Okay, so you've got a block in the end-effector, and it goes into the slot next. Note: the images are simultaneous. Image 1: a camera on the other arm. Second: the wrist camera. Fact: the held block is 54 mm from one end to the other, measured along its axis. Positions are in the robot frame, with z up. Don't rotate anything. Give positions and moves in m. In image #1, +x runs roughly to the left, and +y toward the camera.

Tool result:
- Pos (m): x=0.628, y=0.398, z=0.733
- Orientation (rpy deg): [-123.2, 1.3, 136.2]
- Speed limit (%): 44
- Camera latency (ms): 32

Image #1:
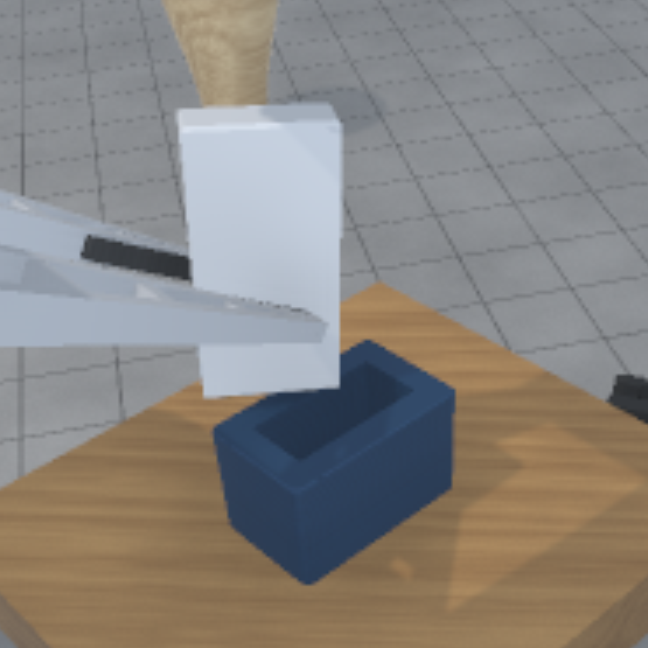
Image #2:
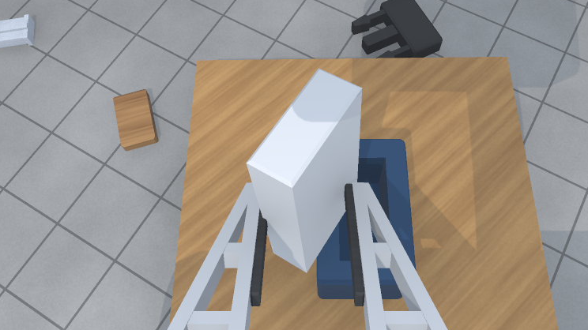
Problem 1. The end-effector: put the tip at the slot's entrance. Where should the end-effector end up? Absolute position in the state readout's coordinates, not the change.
x=0.614, y=0.404, z=0.730
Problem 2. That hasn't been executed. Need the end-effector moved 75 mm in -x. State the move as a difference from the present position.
x=-0.075, y=0.000, z=0.000
